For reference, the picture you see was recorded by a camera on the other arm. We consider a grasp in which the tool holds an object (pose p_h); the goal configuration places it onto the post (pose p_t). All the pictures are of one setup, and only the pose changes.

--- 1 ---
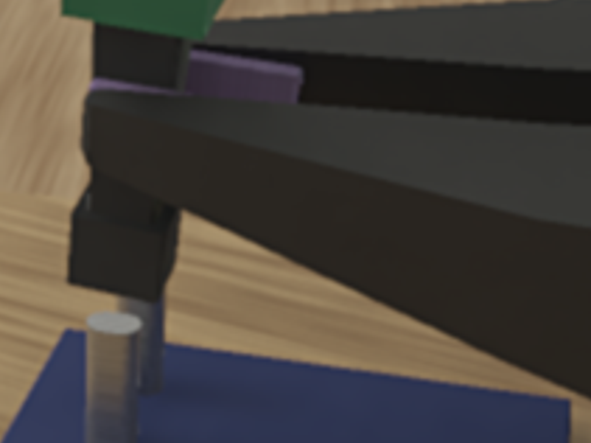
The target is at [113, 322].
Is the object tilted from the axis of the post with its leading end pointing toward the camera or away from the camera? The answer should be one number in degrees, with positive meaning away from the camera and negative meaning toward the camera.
+7
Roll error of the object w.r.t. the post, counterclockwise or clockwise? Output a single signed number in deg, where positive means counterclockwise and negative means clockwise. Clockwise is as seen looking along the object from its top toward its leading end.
-1
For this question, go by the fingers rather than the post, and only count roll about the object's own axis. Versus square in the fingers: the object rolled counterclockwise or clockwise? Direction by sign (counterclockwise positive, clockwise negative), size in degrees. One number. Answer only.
-1

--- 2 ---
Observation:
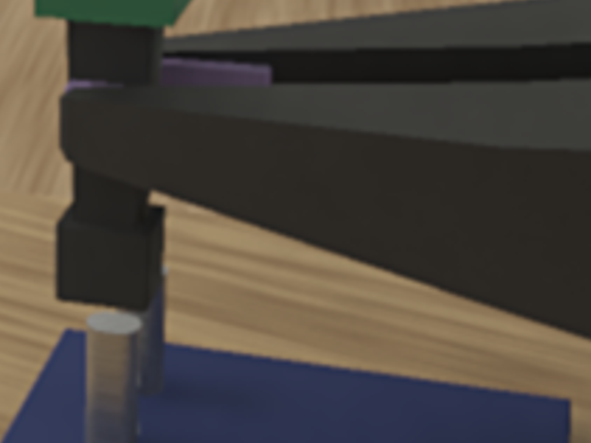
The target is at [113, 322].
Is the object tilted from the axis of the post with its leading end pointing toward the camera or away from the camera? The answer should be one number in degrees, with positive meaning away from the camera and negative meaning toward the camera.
-2
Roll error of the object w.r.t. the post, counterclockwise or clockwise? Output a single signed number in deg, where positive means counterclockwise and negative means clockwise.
0
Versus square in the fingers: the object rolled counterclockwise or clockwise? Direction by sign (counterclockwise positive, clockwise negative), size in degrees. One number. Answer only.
0

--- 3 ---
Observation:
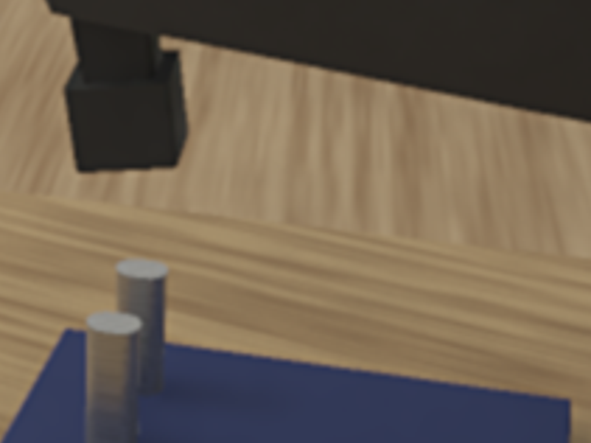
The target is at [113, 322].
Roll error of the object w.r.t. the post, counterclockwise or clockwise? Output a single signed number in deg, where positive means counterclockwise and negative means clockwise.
+4
